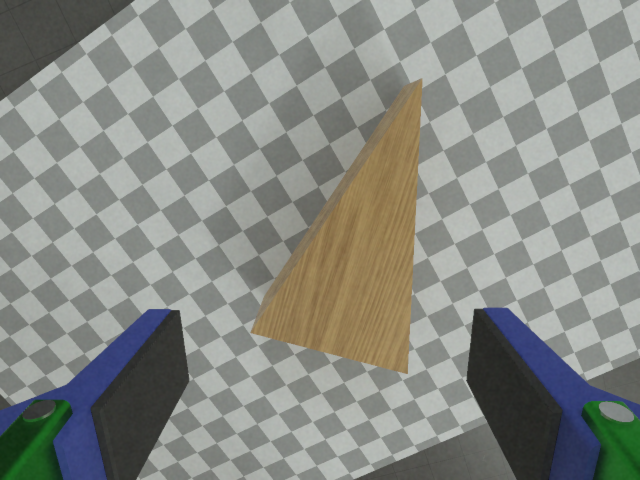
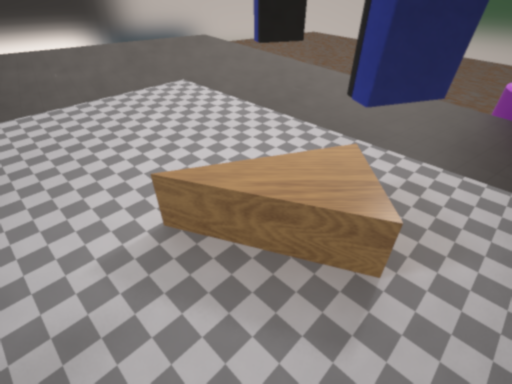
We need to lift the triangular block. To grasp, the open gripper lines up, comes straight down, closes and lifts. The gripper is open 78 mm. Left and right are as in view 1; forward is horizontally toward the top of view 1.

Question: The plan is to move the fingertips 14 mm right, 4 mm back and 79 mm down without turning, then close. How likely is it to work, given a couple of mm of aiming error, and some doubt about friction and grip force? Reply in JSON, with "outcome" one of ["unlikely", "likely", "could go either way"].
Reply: {"outcome": "could go either way"}
